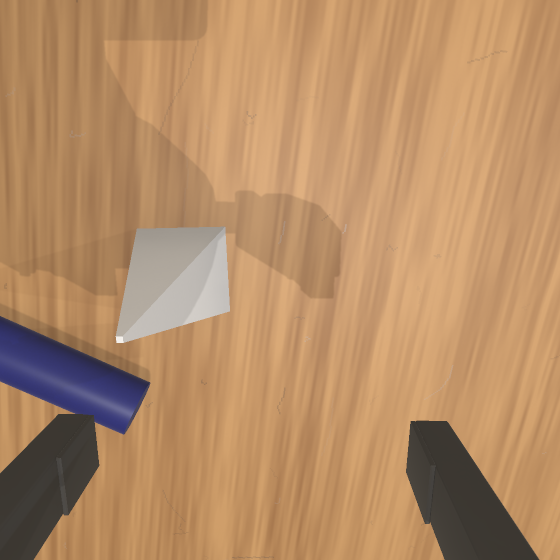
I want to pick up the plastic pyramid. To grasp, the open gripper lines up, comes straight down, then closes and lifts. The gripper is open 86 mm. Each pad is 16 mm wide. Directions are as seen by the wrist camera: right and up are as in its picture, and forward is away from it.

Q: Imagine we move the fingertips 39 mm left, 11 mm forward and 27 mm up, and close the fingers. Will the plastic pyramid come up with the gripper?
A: Yes.

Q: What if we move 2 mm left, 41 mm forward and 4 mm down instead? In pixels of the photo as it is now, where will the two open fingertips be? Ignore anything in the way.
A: [134, 413] and [369, 417]

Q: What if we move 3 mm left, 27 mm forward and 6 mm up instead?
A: [120, 395] and [377, 399]

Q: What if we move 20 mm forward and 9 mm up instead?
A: [121, 392] and [390, 396]
